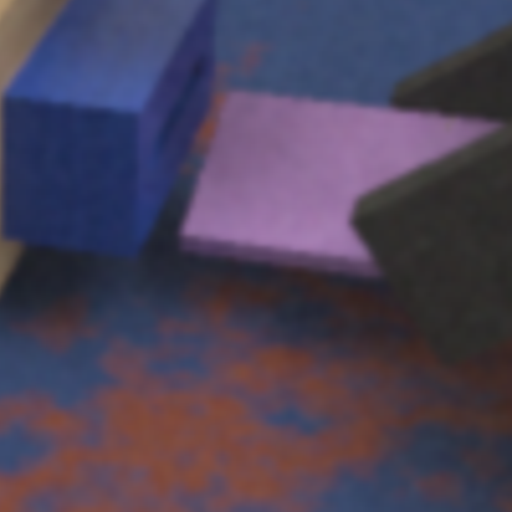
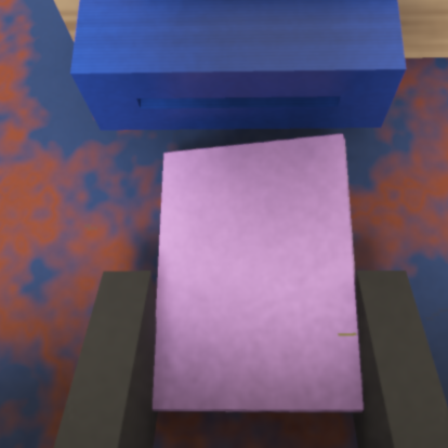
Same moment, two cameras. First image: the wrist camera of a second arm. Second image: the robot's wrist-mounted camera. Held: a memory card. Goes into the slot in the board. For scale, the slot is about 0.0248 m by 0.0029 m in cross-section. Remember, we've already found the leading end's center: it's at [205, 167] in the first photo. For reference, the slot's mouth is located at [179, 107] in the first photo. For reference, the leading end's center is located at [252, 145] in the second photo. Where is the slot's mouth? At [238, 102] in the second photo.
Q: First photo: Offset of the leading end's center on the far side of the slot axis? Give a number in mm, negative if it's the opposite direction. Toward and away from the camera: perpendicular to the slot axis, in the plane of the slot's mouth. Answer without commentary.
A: 4.7
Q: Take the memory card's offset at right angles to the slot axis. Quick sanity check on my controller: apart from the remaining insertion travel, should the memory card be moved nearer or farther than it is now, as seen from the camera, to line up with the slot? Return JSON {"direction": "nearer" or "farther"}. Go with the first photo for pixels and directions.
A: {"direction": "nearer"}
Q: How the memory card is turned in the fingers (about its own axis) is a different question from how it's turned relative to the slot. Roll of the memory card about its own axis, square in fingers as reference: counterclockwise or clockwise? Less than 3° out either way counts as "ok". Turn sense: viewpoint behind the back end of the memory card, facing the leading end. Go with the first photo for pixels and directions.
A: Counterclockwise
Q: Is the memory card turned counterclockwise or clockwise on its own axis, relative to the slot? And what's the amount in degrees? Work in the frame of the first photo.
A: 14° counterclockwise
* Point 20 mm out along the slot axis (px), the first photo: [371, 131]
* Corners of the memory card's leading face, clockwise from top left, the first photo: [227, 90], [227, 105], [180, 249], [180, 234]
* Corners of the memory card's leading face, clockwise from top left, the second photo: [164, 151], [342, 132], [344, 139], [169, 157]
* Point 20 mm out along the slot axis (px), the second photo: [238, 264]
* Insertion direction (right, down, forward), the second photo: [0.01, -0.91, 0.42]
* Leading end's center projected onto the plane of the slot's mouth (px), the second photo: [251, 127]
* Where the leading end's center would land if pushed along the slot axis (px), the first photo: [180, 164]
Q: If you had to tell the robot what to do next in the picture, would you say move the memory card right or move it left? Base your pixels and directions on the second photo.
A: I'd say move it left.
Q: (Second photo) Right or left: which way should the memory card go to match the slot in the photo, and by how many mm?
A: Left, 1.7 mm
